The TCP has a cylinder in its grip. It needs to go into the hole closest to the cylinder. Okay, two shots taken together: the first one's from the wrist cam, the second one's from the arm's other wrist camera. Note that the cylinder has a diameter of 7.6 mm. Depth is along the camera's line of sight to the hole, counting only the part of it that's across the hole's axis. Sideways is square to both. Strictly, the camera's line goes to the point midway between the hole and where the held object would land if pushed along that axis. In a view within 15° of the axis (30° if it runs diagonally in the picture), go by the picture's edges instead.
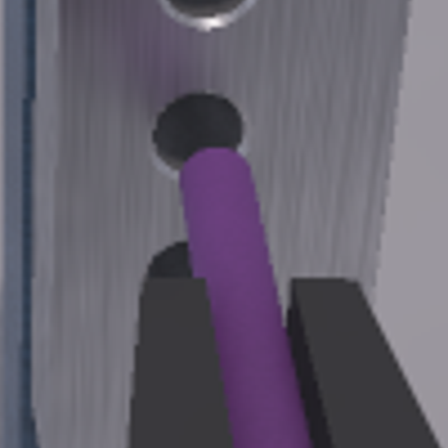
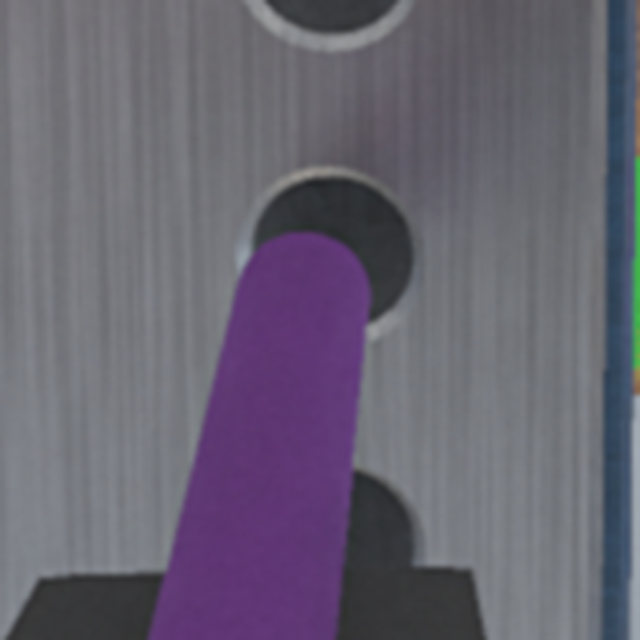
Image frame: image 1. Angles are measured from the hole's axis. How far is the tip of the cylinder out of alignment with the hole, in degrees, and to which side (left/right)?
5 degrees, right
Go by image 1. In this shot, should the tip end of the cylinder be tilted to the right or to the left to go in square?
It should be tilted to the left.
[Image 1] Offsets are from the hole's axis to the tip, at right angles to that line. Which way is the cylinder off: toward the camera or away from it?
Away from the camera, 1 mm.
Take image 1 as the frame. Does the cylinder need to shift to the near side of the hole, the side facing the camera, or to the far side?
near
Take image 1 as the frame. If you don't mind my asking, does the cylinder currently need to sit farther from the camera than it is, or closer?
closer
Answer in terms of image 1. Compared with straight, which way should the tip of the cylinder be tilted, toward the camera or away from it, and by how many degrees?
Toward the camera, 3°
